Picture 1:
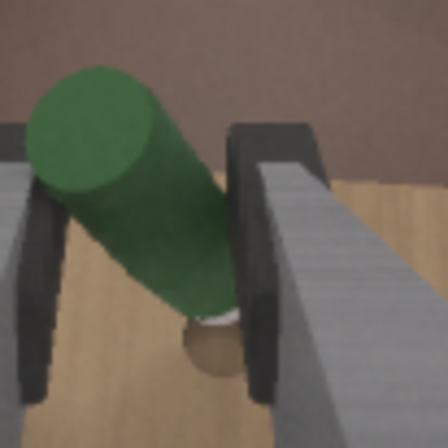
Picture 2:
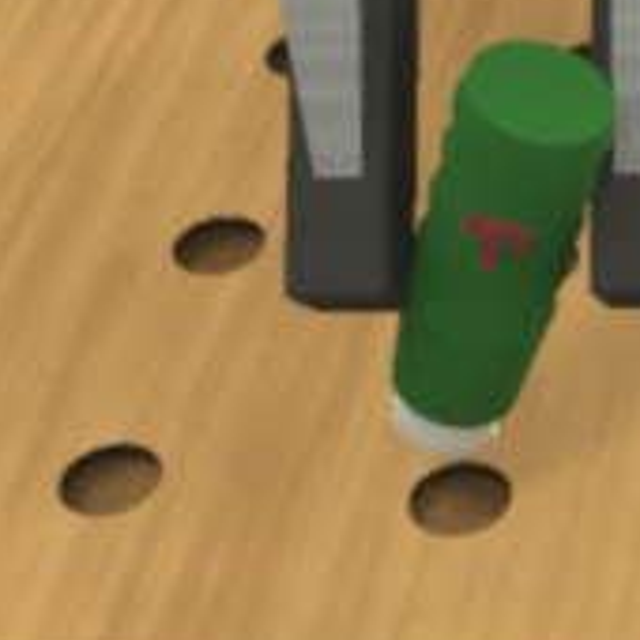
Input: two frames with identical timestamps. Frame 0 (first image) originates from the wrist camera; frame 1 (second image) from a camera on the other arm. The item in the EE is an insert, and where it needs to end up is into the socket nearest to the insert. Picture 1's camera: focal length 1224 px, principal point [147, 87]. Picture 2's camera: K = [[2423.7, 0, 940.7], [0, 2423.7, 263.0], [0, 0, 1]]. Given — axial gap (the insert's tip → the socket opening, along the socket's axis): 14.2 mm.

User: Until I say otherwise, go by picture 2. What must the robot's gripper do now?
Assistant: Tilt the insert's top 17° to the left and 9° away from the viewer, pivoting on its tip. Shift the insert 3 mm away from the viewer. Then push it straight in.
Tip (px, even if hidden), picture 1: [221, 286]
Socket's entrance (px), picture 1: [222, 338]
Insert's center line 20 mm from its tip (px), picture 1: [169, 224]
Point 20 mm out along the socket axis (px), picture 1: [229, 293]
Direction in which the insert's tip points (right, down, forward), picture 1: [0.34, 0.47, 0.82]
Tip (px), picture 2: [444, 417]
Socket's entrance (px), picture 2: [460, 498]
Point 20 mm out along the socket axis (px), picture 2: [433, 355]
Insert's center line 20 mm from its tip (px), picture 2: [485, 279]
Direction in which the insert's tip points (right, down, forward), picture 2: [-0.32, 0.68, 0.66]
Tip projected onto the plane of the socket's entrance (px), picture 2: [462, 517]
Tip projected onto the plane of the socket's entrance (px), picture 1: [216, 318]
